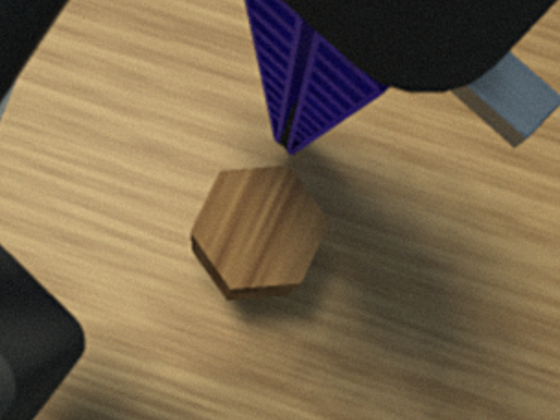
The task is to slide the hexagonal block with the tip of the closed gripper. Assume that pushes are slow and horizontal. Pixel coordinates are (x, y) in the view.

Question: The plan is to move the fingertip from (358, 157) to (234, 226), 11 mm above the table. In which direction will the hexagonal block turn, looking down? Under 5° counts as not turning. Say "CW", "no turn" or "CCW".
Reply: CCW
